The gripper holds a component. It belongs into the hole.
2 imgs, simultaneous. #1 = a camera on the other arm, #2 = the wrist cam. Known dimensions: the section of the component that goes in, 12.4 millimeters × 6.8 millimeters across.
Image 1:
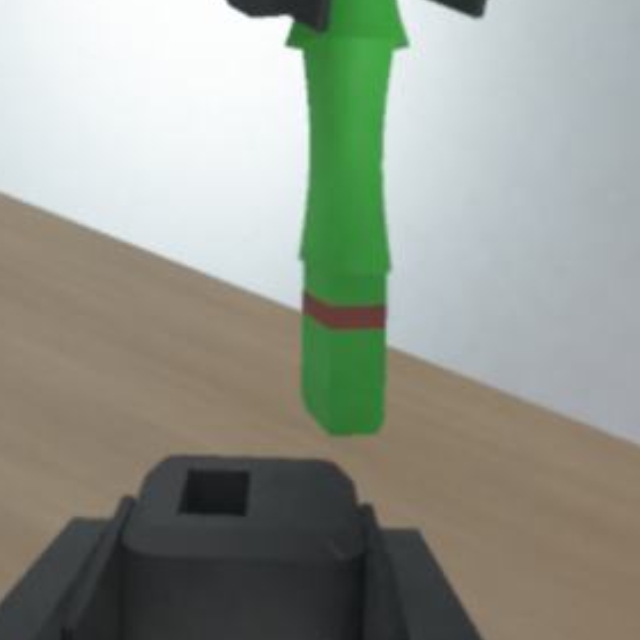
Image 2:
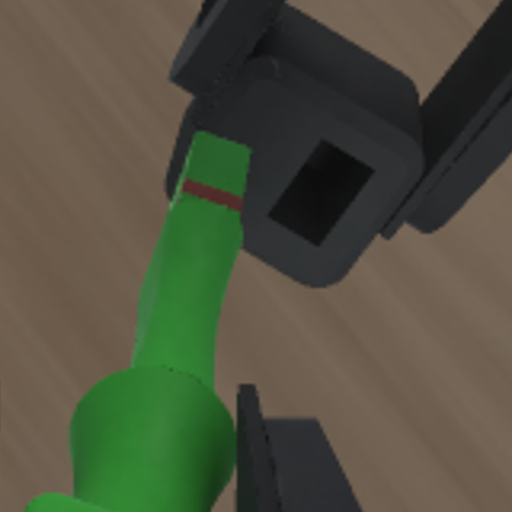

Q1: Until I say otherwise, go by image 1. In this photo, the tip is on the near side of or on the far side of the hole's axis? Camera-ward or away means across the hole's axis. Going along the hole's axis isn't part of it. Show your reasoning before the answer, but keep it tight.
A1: Image 1: tip at (340, 422), hole at (215, 491)
Image 2: tip at (209, 174), hole at (320, 193)
Let g be the gap along the axis, d the offset away from image 1's camera, and s the offset to the right in image 1
s ≈ 14.6 mm
In image 1 it looks 7.8 mm out along the axis: 0.93 g + 0.37 d - 0.02 s = 7.8
In image 2 it looks -1.0 mm out along the axis: 0.5 g + 0.75 d - 0.42 s = -1.0
Solving: g = 8.1 mm, d = 1.4 mm
=> Far side
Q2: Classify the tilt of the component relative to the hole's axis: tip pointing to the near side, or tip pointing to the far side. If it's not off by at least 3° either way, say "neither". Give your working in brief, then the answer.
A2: If it were straight, the component would be seen about 72° from end-on
It's seen about 74° from end-on
Its tail end leans 74 - 72 = 2° to the far side, so its tip points to the near side
=> neither
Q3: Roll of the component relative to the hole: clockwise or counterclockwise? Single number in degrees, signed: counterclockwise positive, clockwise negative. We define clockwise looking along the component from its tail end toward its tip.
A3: 13
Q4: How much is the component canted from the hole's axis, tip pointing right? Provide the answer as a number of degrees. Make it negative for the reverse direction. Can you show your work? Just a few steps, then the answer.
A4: Tip at (340, 422)
30 mm back along its center line: (344, 171)
If it were straight, that would be at (349, 171)
The difference has a component of 4.5 px left
At about 8.38 px/mm, that's 4.5 / 8.38 = 0.5 mm
Its tail end leans asin(0.5 / 30) = 1° that way, so its tip points right
=> 1
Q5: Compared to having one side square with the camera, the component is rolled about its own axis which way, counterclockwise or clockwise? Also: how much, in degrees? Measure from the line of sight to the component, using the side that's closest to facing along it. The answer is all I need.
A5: 17° counterclockwise
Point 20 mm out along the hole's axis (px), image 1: (221, 323)
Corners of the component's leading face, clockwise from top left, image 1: (306, 411), (350, 409), (377, 434), (329, 437)
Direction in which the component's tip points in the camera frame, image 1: [-0.02, 1.00, -0.01]
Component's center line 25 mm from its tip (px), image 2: (182, 303)
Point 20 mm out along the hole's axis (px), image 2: (314, 285)
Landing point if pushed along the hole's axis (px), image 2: (217, 140)
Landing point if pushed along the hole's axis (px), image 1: (338, 491)
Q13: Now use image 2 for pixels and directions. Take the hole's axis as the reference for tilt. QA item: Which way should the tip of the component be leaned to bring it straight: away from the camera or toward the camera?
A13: The tip should be leaned 2° away from the camera.
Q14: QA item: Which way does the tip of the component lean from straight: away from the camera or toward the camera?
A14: The tip leans 2° toward the camera.
